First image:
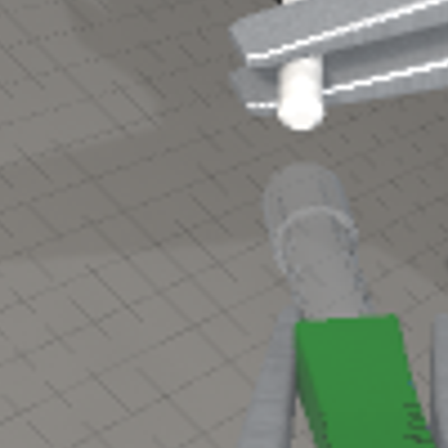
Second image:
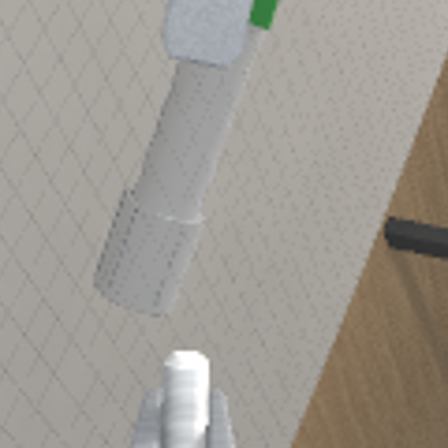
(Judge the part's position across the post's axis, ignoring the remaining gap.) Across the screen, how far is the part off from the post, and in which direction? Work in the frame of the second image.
7 mm to the left
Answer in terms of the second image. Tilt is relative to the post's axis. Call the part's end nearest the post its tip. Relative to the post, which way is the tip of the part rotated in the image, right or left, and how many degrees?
Left, 17 degrees
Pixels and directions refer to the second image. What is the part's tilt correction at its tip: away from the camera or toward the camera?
The tip needs 8° toward the camera.
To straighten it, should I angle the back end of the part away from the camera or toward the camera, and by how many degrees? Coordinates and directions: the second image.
Away from the camera, 8 degrees
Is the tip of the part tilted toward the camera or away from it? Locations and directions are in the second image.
away
